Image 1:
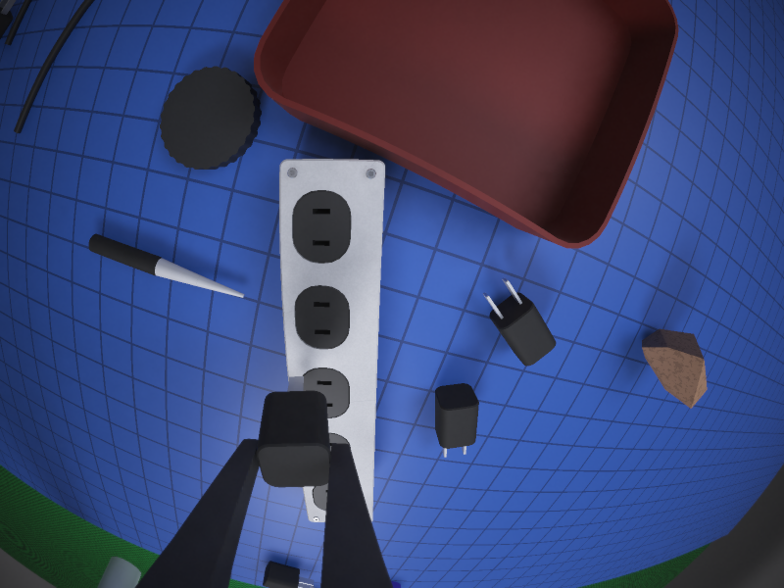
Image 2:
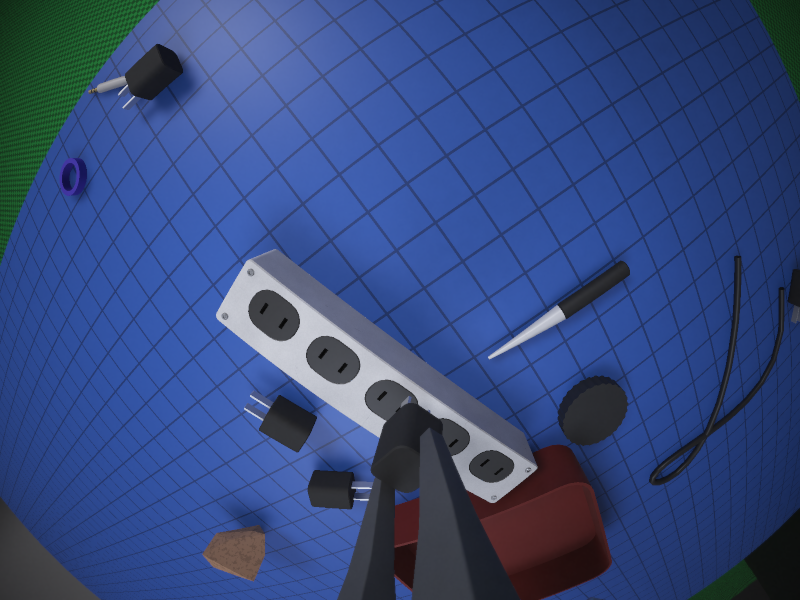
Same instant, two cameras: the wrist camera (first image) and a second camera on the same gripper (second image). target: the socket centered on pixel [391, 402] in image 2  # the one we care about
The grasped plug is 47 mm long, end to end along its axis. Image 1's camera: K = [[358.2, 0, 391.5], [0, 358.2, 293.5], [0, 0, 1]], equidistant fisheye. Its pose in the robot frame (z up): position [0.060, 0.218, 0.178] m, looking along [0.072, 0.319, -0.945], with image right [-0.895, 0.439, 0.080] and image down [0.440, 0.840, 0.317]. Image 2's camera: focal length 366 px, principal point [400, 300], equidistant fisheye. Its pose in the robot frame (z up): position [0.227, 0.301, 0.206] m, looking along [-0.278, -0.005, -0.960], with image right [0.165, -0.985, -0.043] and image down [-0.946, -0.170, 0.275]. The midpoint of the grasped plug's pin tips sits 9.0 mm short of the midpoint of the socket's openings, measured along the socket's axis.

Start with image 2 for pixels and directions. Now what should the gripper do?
Swing the grasped plug's rear end 6 deg to the right and 4 deg nearer to the camera, pivoting on its leading end. Move the grasped plug 13.2 mm to the left and 4.0 mm further from the camera. Then guide it straight in.
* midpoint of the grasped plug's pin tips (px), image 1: [297, 389]
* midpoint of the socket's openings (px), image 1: [324, 394]
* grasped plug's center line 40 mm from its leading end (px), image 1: [295, 454]
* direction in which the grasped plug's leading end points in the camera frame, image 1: [-0.19, -0.35, 0.92]
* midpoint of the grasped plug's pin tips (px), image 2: [416, 406]
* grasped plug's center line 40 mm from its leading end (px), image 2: [406, 461]
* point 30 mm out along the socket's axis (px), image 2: [387, 435]
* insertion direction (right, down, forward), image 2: [0.04, -0.28, 0.96]
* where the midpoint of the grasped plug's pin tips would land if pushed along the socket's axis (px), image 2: [416, 397]
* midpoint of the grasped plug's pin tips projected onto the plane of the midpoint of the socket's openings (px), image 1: [300, 378]
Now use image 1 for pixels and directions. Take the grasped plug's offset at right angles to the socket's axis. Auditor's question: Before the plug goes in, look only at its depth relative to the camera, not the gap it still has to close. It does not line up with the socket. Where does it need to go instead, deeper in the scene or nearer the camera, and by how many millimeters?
Deeper in the scene, 5.7 mm
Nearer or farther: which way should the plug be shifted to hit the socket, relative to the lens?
Farther
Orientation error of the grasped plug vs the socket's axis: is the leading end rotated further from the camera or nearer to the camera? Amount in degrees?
nearer, 1 deg
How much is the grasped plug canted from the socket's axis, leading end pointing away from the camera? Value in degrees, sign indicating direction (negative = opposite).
-1
